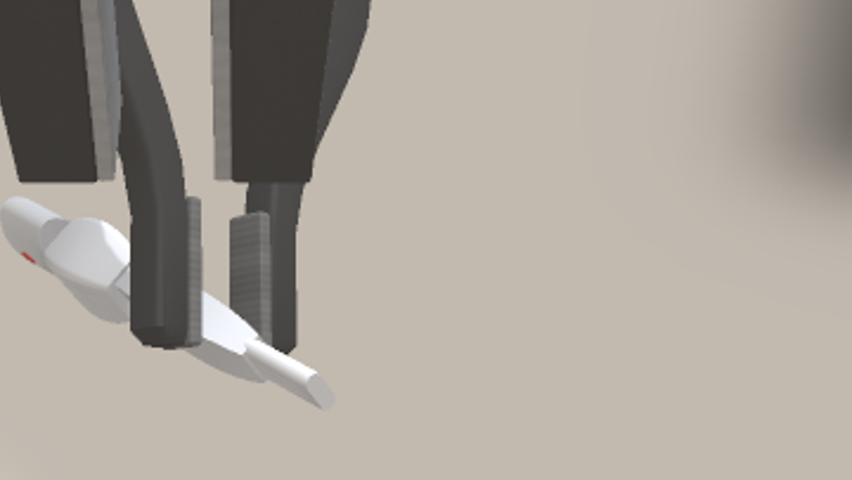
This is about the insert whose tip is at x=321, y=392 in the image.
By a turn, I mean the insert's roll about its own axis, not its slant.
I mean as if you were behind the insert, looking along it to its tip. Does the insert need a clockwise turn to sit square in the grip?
yes
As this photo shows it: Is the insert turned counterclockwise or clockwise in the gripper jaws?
clockwise
